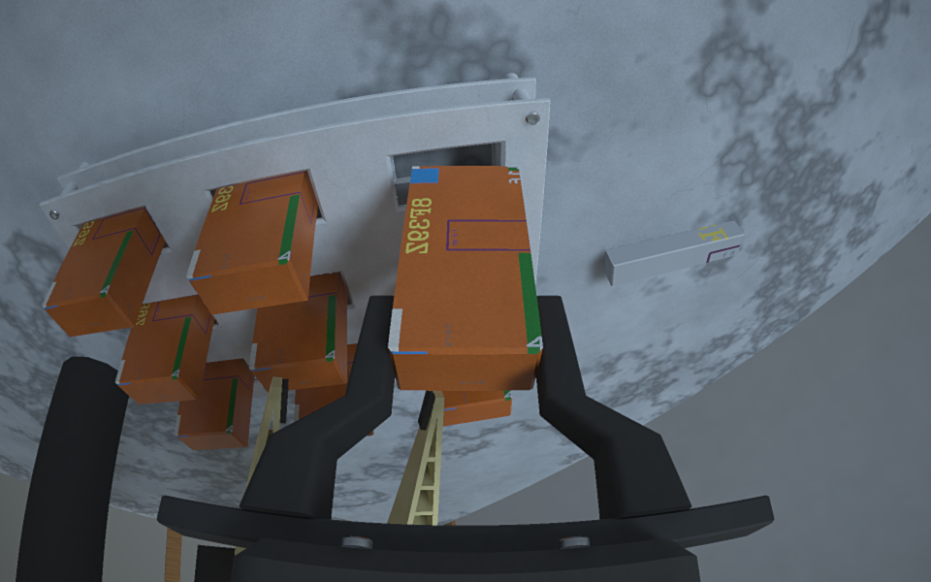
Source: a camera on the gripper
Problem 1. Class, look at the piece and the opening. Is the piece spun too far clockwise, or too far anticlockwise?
clockwise
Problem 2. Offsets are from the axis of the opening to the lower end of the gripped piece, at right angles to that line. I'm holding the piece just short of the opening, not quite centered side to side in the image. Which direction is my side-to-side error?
Rightward.
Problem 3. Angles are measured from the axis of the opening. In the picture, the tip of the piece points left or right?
right
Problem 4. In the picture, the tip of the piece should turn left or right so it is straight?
left
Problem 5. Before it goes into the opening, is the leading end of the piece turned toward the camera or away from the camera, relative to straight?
away
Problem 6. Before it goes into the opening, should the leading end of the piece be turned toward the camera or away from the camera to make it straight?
toward
